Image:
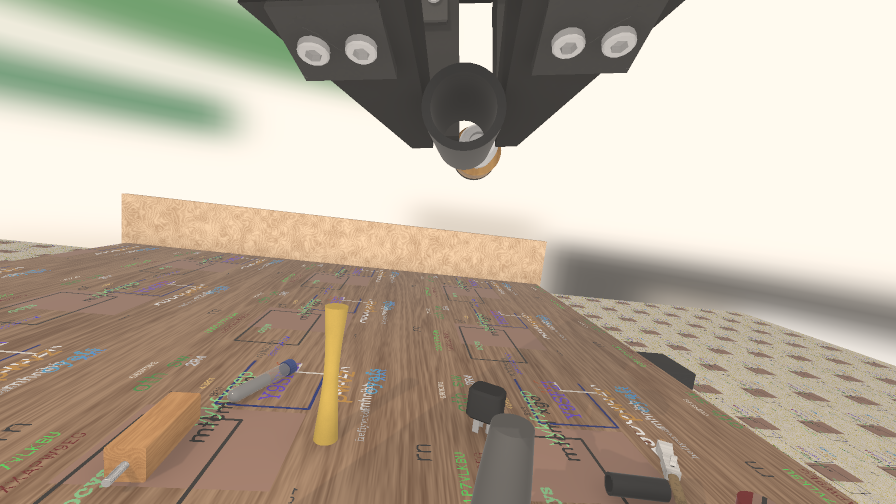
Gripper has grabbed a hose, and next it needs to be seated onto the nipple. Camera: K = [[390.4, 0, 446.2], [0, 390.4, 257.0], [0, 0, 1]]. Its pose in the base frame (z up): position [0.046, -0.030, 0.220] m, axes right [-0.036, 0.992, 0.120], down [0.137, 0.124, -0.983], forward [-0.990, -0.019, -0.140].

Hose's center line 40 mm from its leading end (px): (463, 115)
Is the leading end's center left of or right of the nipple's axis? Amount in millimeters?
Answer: Left, 4.9 mm
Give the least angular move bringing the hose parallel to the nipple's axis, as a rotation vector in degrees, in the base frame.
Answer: [0, 0, 1]
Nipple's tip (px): (479, 141)
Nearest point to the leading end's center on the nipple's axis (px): (479, 141)
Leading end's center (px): (464, 142)
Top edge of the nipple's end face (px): (479, 125)
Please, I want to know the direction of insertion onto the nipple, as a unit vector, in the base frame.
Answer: [-1.00, 0.00, 0.01]
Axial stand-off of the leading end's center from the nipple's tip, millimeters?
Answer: Can't tell exactly when looking along the axis: about 0 to 3 mm. A side view would settle it.
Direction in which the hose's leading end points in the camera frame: [0.05, -0.14, 0.99]
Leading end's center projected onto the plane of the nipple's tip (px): (464, 142)
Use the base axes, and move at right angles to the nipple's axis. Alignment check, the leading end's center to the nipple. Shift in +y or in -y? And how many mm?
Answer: +y, 4.8 mm
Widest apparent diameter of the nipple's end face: 33 px
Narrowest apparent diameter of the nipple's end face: 32 px
